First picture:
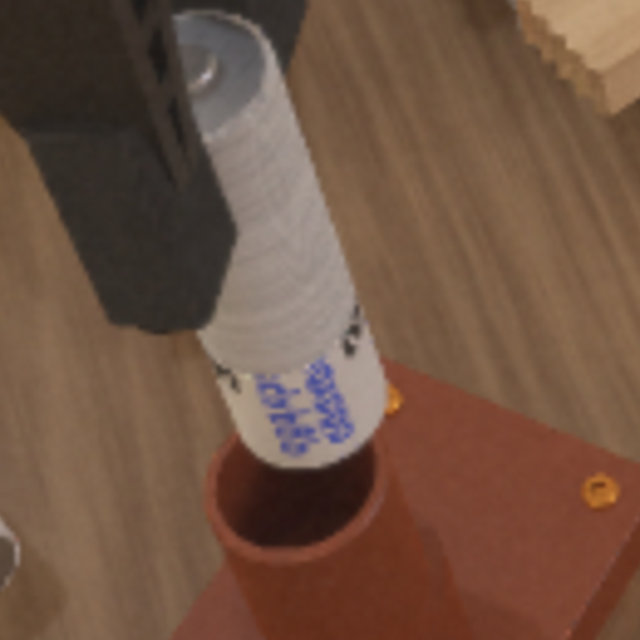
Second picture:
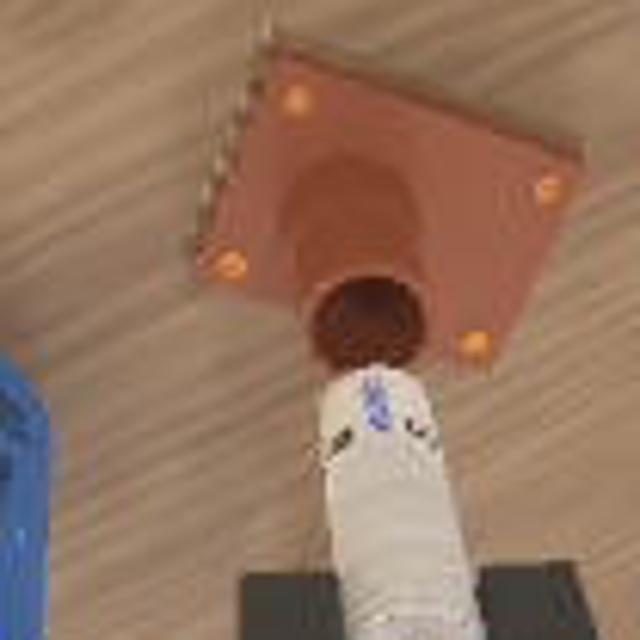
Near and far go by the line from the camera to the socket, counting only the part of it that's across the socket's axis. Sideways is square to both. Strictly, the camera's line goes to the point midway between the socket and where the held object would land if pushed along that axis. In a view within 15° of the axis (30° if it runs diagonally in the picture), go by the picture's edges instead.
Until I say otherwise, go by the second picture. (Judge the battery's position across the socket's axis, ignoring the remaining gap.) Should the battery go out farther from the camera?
No
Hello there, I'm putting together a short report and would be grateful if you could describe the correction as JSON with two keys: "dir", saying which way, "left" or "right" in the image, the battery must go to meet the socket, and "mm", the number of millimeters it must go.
{"dir": "right", "mm": 1}
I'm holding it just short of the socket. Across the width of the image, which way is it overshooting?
To the left.
